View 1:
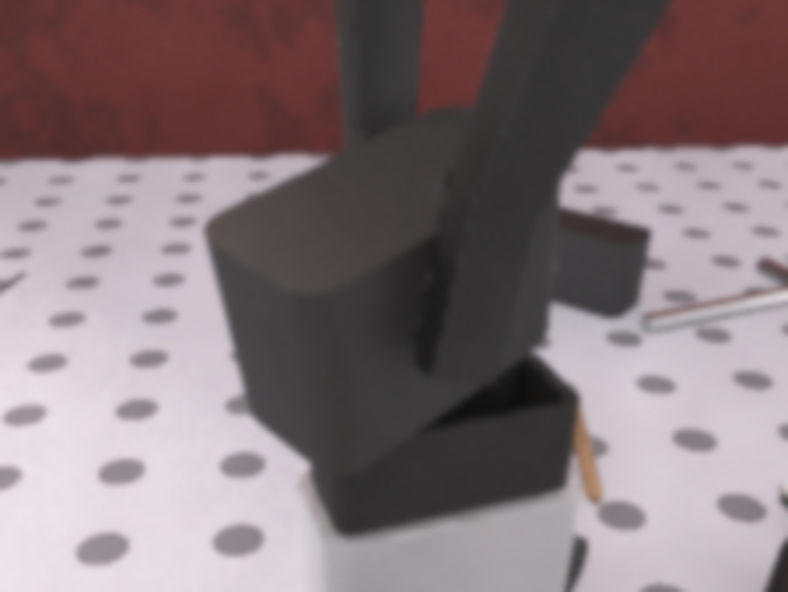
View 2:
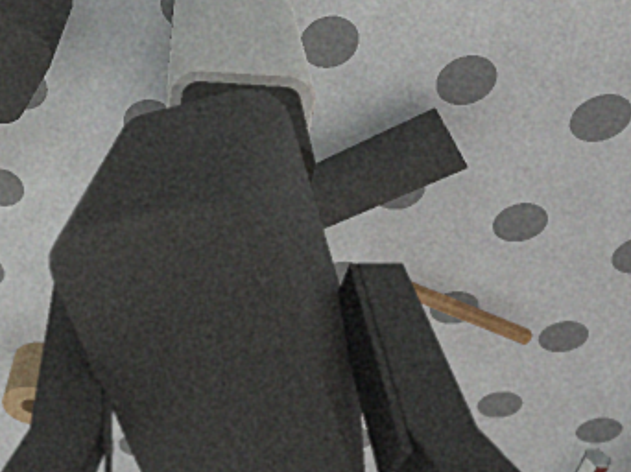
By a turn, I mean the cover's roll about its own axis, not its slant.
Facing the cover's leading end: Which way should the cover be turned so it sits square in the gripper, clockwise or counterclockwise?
Counterclockwise
